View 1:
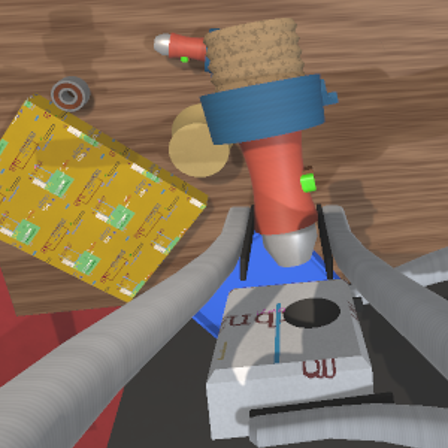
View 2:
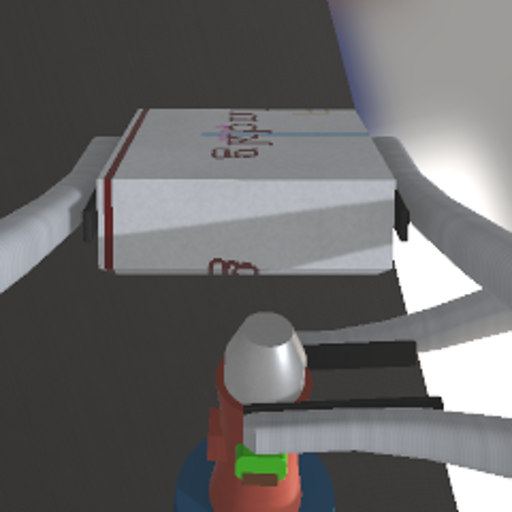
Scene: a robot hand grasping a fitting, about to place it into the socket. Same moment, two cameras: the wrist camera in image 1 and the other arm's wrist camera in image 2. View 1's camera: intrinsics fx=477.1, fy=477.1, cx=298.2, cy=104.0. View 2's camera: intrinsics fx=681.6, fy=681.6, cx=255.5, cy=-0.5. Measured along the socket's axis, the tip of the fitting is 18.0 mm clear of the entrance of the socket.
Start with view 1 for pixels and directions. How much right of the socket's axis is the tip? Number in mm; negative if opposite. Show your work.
Tip at (294, 260), socket at (311, 312)
Gap along the axis ≈ 18.0 mm
Pushed straight in, it lands at (299, 323)
Its miss has a component of 12.8 px left
Scale that way ≈ 3.59 px/mm
Offset = 12.8 / 3.59 = 3.6 mm
So: -3.6

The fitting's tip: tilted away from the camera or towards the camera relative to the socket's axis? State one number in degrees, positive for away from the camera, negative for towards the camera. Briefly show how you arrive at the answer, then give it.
If it were straight, the fitting would be seen about 67° from end-on
It's seen about 70° from end-on
Its back end leans 70 - 67 = 3° away from the camera, so its tip points towards the camera
So: -3

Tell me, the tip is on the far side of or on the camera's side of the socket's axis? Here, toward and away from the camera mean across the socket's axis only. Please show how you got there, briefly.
View 1: tip at (294, 260), socket at (311, 312)
View 2: tip at (267, 329), socket at (237, 242)
Let g be the gap along the axis, d the offset away from view 1's camera, and s the offset to the right in view 1
s ≈ -3.6 mm
In view 1 it looks 13.2 mm out along the axis: 0.88 g + 0.48 d + 0.01 s = 13.2
In view 2 it looks 5.5 mm across the axis (right is positive): -1.0 d - 0.02 s = 5.5
Solving: g = 18.0 mm, d = -5.4 mm
So: camera's side
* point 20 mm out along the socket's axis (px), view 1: (306, 244)
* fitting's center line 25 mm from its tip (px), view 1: (276, 169)
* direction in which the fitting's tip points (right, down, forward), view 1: [0.19, 0.98, 0.04]
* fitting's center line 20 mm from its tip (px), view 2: (260, 422)
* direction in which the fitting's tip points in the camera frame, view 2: [0.06, -0.97, -0.21]
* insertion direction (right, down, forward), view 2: [0.01, -0.99, -0.11]
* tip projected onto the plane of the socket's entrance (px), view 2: (268, 232)

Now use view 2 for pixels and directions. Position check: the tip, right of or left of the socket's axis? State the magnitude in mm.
5.4 mm right
